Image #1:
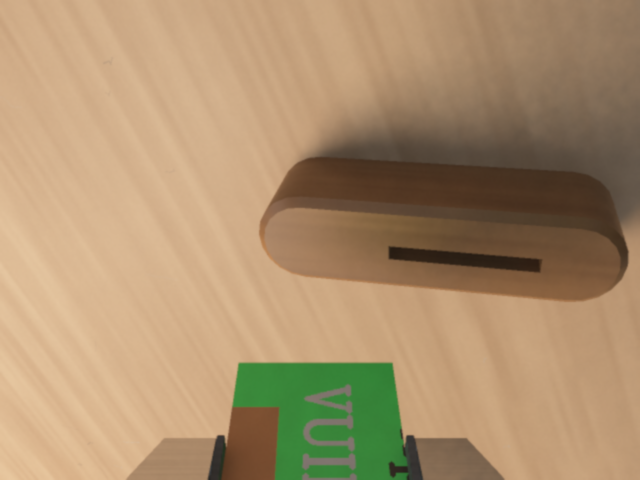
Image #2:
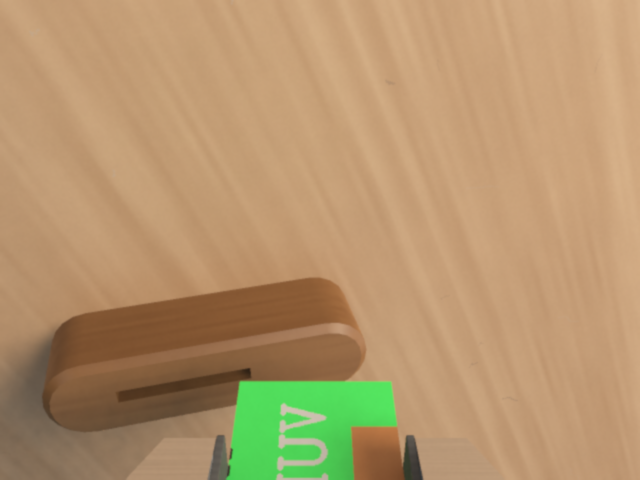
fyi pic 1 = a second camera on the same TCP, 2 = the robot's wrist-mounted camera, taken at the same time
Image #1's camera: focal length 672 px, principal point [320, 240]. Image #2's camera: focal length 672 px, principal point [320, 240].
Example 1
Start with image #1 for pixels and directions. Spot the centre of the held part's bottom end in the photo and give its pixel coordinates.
[315, 366]
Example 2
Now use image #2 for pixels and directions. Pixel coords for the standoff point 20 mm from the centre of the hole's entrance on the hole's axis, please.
[191, 469]
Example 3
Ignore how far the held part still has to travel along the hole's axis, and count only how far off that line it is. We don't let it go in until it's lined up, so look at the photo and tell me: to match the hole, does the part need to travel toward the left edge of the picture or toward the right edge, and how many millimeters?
Toward the left edge, 22 mm
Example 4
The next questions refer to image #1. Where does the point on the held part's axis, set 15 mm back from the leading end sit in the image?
[315, 441]
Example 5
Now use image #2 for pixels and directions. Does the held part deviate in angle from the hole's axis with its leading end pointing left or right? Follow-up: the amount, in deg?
Right, 13°
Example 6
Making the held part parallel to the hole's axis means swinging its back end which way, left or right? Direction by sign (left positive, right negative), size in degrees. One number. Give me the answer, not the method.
-13
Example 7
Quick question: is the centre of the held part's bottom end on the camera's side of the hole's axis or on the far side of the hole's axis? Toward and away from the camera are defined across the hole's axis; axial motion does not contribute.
Camera's side
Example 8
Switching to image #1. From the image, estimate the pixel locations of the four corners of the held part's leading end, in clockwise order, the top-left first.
[238, 361], [392, 361], [391, 371], [239, 371]
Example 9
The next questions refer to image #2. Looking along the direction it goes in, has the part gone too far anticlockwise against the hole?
No
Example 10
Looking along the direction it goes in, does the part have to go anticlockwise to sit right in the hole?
Yes
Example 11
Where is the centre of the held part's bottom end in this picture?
[315, 385]
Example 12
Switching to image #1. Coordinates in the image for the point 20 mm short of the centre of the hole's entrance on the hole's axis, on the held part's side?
[457, 338]
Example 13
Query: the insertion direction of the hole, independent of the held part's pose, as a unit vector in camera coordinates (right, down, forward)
[0.21, -0.52, 0.82]
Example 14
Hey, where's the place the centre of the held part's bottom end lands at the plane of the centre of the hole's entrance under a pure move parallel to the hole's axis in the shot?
[337, 299]
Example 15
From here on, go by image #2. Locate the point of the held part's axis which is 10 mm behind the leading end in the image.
[315, 433]
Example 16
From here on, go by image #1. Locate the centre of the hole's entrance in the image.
[463, 259]
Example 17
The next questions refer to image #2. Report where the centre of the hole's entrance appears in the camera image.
[185, 385]
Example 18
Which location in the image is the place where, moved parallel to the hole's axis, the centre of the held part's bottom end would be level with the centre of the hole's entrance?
[294, 319]
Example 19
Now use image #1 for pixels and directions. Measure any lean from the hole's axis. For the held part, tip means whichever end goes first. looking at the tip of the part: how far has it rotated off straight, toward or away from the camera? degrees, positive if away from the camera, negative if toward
+2°
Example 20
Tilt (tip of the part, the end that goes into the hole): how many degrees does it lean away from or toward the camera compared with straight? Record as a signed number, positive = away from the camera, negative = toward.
2°
